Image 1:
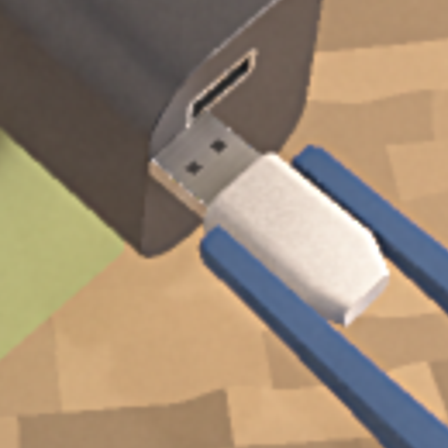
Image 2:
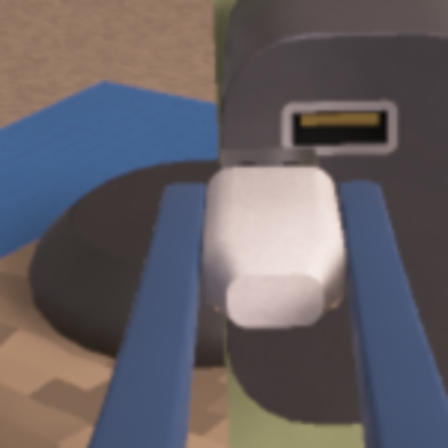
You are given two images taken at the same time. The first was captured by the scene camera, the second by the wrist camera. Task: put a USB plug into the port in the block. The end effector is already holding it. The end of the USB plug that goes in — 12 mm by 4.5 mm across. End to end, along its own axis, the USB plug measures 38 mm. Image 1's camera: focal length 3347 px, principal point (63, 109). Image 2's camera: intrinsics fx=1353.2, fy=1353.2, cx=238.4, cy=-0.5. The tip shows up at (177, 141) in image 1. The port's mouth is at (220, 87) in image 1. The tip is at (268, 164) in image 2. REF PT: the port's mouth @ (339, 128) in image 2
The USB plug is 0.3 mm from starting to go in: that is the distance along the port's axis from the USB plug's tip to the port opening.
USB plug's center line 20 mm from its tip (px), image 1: (277, 224)
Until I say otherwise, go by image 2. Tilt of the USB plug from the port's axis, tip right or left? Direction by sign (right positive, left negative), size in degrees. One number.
-1.0
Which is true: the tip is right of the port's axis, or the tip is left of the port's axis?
Left
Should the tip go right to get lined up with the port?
Yes
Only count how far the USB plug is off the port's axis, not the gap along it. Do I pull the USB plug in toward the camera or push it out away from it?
Pull it in toward the camera, 4.1 mm.
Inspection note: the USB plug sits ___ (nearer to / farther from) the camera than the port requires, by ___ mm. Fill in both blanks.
Farther from, 4.1 mm
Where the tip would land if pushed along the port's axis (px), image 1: (175, 140)
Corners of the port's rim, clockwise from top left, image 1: (192, 104), (250, 54), (248, 70), (190, 120)
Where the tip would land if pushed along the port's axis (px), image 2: (268, 163)
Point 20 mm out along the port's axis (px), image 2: (349, 193)
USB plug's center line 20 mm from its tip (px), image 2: (271, 228)
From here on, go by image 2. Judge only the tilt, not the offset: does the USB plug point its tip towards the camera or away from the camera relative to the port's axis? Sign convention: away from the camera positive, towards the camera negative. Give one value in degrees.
1.5
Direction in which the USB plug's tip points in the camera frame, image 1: [-0.71, -0.60, 0.36]
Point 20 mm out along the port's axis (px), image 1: (319, 173)
